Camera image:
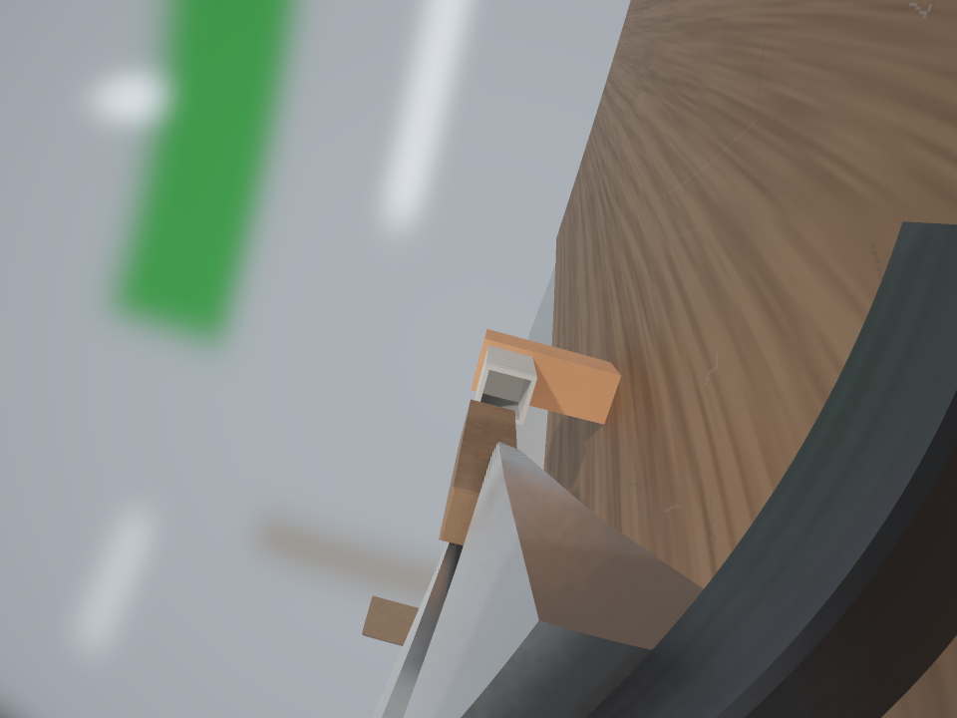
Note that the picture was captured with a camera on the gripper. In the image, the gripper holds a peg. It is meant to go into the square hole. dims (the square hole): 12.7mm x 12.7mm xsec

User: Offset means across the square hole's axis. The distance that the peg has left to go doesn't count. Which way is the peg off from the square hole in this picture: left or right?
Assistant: left
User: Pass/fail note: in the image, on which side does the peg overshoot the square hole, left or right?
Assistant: Left
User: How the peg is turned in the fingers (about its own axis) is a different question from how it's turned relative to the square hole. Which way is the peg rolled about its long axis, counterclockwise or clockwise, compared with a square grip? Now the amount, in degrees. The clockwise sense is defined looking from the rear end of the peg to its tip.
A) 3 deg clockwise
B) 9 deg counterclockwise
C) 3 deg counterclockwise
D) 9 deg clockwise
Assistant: B
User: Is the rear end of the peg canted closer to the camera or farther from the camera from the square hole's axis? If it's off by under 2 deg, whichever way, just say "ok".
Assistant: ok
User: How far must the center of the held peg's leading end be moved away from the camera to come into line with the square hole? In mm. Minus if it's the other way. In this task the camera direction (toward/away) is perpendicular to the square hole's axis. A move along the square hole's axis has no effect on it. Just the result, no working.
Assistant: -4
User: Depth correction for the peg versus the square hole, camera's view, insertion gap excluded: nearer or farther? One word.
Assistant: nearer
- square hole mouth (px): [504, 395]
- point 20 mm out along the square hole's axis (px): [504, 420]
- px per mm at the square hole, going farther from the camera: 3.3
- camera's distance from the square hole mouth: 14.2 cm
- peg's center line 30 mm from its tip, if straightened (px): [482, 477]
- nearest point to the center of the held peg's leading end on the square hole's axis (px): [504, 410]
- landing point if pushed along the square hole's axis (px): [488, 408]
